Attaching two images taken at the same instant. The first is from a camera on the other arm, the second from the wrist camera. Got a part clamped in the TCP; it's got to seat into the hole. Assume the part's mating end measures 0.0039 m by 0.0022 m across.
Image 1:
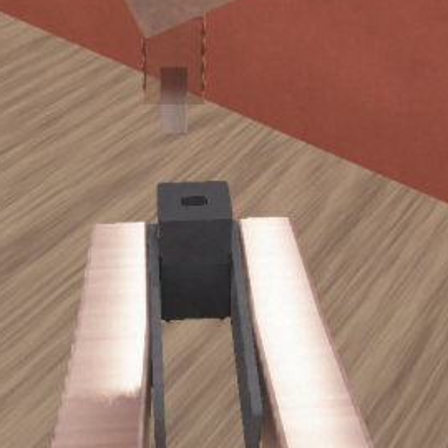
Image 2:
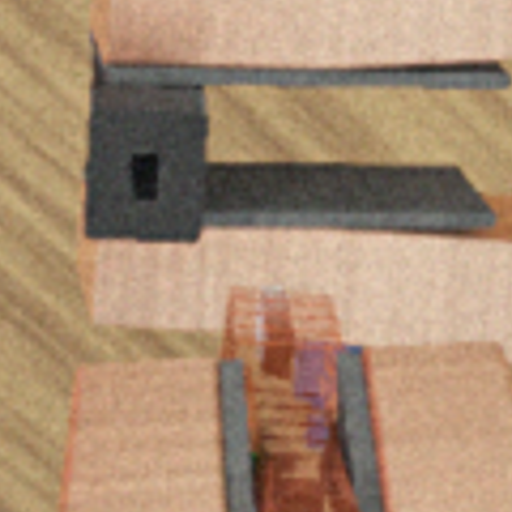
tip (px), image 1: [174, 129]
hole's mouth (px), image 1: [193, 200]
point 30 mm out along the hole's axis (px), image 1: [193, 41]
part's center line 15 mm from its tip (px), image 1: [173, 36]
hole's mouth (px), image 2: [145, 177]
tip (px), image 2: [270, 308]
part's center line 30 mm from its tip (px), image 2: [296, 472]
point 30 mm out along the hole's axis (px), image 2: [147, 304]
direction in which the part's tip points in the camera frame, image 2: [-0.08, -0.27, 0.96]
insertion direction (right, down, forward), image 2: [-0.08, -0.27, 0.96]
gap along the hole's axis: 20.9 mm
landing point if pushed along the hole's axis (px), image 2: [257, 219]
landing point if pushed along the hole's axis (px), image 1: [175, 240]
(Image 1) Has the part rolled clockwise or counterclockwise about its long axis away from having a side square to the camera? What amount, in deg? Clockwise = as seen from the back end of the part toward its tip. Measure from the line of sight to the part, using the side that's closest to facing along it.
Can't tell exactly from this view: somewhere between 24° clockwise and 4° counterclockwise. I'd look again from closer, or from another side.
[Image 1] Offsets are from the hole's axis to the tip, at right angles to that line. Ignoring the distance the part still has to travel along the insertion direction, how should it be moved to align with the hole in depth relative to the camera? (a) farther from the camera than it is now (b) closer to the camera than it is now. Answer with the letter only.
a
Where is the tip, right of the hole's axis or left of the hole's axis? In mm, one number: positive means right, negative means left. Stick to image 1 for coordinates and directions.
-3.0
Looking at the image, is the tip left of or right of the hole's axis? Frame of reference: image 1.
left
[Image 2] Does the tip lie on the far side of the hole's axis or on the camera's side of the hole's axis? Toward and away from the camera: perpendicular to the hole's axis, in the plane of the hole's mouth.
far side
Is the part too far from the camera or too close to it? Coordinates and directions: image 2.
Too far from the camera, by 5.0 mm.
